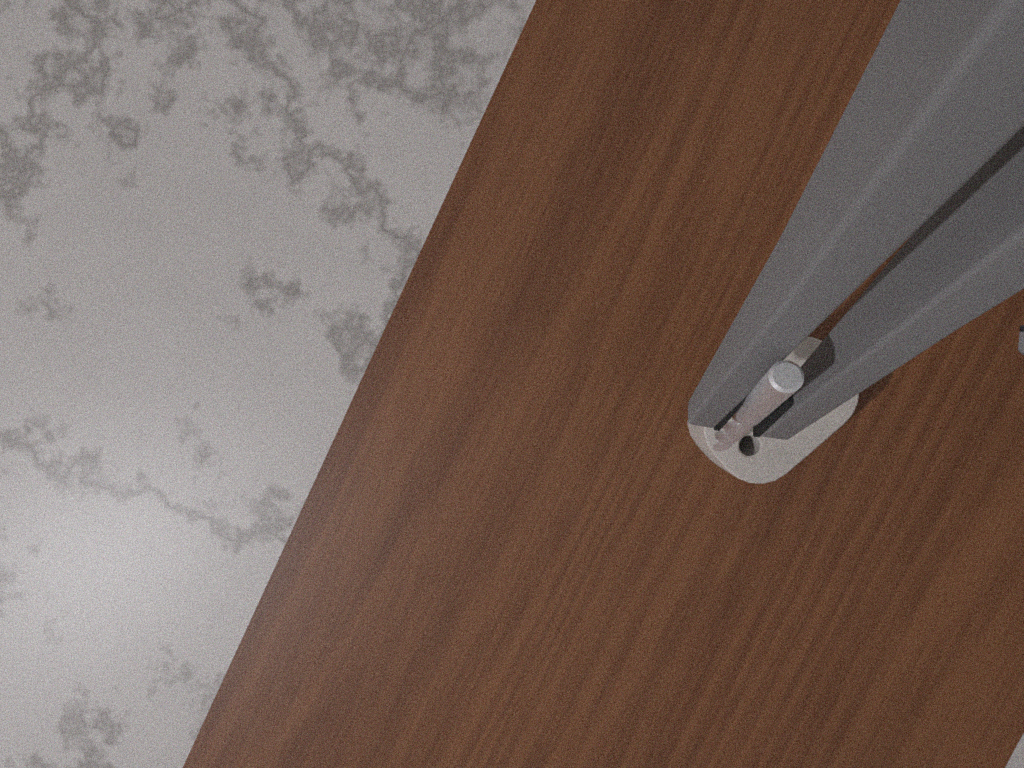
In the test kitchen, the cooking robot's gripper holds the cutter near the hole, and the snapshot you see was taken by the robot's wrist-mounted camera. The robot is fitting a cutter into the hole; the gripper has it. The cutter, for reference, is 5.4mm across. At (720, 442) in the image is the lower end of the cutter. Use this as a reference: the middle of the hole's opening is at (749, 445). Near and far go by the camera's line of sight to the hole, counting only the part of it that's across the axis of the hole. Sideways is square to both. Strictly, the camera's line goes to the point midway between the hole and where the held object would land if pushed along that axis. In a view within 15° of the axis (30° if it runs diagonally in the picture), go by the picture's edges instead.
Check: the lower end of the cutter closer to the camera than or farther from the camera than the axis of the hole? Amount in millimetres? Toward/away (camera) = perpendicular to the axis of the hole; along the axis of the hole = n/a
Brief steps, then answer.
Leading end at (720, 442), hole at (749, 445)
Gap along the axis ≈ 2.0 mm
Pushed straight in, it lands at (718, 441)
Its miss has a component of 30.5 px closer to the camera
Scale that way ≈ 3.72 px/mm
Offset = 30.5 / 3.72 = 8.2 mm
Answer: 8.2 mm closer
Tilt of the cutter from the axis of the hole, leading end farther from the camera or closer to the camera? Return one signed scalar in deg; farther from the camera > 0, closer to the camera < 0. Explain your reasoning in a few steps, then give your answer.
Leading end at (720, 442)
50 mm back along its center line: (757, 405)
If it were straight, that would be at (789, 474)
The difference has a component of 54.6 px closer to the camera
At about 5.22 px/mm, that's 54.6 / 5.22 = 10.5 mm
Its rear end leans asin(10.5 / 50) = 12° that way, so its leading end points farther from the camera
Answer: +12
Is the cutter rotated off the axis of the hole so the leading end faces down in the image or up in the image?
down
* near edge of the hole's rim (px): (740, 441)
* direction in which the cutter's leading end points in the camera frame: [0.16, 0.23, 0.96]
